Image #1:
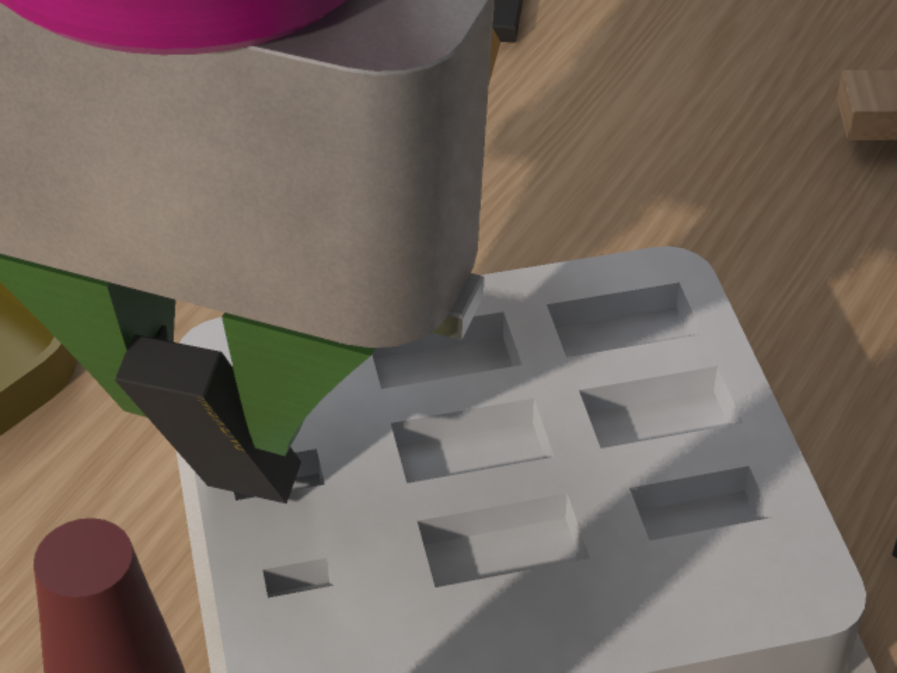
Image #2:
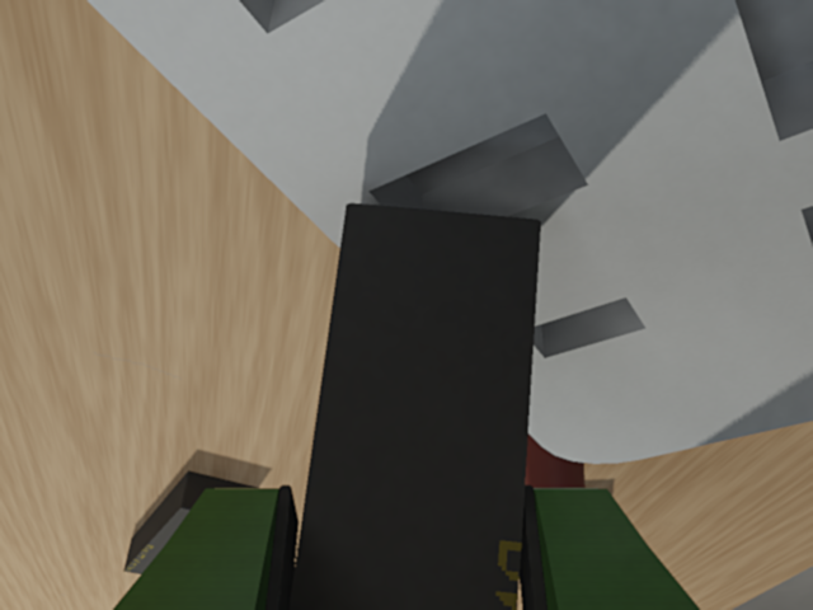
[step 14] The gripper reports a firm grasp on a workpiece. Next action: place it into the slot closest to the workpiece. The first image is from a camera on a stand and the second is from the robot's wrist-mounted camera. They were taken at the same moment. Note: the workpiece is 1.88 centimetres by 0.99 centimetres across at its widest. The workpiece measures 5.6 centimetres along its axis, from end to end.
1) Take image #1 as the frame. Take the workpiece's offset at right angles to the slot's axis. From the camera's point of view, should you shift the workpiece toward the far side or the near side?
The far side

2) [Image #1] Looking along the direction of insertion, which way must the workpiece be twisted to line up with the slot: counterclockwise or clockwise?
counterclockwise

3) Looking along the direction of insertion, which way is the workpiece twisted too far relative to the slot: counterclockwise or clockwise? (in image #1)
clockwise

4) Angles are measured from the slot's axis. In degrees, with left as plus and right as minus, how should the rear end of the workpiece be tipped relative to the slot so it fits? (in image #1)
-14°

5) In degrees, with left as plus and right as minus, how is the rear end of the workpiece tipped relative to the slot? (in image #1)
+14°

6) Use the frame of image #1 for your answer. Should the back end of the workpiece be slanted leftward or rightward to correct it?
It should be slanted rightward.

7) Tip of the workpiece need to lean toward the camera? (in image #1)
Yes

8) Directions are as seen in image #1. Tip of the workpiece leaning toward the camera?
No

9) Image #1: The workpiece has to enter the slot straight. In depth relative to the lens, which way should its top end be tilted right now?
Away from the lens

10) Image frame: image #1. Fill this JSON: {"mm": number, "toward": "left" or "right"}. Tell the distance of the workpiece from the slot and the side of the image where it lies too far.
{"mm": 4.6, "toward": "left"}

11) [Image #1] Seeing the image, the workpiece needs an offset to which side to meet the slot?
The right

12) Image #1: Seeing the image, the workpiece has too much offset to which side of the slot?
The left
